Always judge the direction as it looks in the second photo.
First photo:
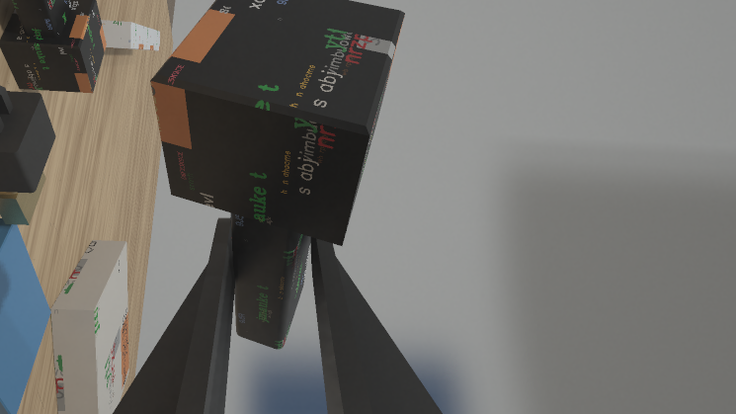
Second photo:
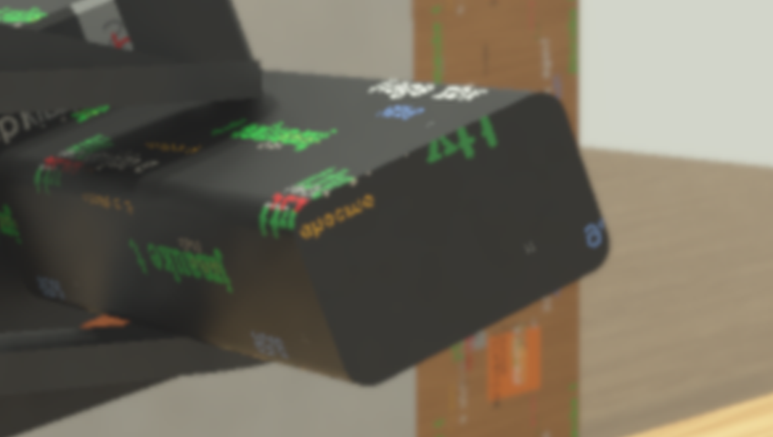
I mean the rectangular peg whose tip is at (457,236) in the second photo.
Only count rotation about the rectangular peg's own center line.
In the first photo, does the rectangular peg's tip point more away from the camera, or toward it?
Away

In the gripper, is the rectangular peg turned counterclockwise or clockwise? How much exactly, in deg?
19.5° counterclockwise
